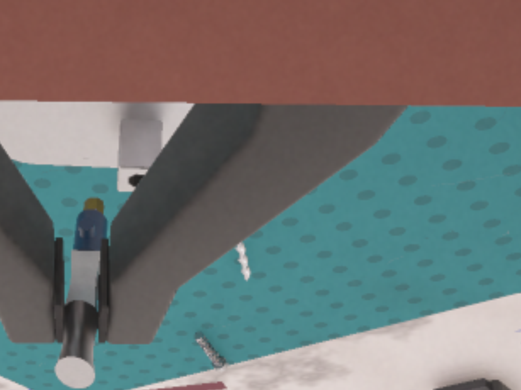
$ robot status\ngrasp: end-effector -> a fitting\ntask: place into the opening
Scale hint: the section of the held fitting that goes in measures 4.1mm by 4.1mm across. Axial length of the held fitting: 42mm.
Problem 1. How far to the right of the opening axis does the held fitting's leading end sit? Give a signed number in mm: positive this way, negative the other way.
-9.4
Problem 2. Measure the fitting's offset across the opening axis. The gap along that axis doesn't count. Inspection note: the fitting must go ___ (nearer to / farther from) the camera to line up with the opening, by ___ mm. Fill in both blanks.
Nearer to, 1.9 mm
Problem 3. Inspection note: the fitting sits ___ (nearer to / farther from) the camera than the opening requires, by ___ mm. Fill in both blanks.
Farther from, 1.9 mm
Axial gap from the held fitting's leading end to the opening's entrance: 4.8 mm
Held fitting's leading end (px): (94, 203)
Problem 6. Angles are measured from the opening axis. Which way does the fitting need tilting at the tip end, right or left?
Left
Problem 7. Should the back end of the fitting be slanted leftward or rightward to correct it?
It should be slanted rightward.
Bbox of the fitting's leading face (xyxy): [84, 196, 104, 209]
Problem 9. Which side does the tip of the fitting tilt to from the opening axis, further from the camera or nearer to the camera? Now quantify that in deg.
7° further
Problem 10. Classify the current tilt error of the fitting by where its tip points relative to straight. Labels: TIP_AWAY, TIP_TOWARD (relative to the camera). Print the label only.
TIP_AWAY
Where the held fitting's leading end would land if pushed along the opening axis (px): (95, 184)
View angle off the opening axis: 54°
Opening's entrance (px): (139, 180)
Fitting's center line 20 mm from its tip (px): (85, 278)
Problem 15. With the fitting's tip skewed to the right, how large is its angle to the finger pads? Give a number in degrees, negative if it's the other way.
5
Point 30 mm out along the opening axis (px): (136, 305)
